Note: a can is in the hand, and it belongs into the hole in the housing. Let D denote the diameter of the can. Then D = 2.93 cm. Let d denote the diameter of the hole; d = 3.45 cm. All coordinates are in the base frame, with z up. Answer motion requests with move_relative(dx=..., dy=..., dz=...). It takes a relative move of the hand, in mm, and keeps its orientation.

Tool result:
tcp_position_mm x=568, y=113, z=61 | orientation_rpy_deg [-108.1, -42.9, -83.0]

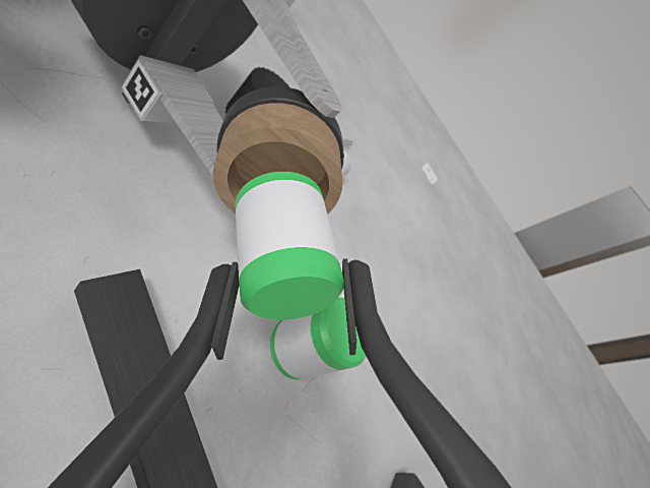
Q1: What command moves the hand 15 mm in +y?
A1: move_relative(dx=0, dy=15, dz=0)
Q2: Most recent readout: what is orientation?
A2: [-108.1, -42.9, -83.0]
